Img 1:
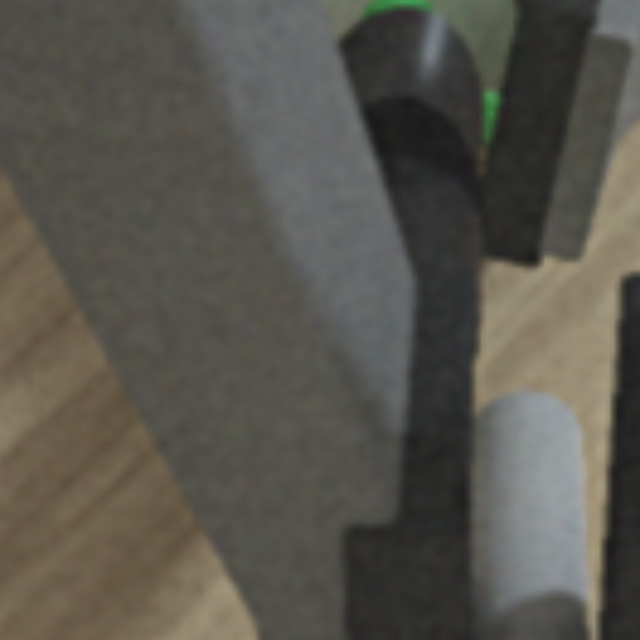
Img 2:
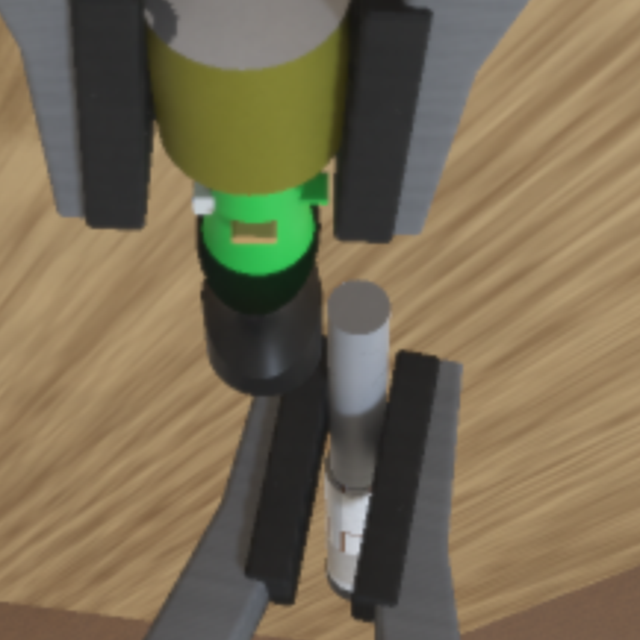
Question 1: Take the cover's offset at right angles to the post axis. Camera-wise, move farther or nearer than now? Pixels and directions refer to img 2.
Farther
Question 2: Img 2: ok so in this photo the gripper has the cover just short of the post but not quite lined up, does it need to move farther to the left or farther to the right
farther to the right
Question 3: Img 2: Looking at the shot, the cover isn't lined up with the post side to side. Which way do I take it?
Right
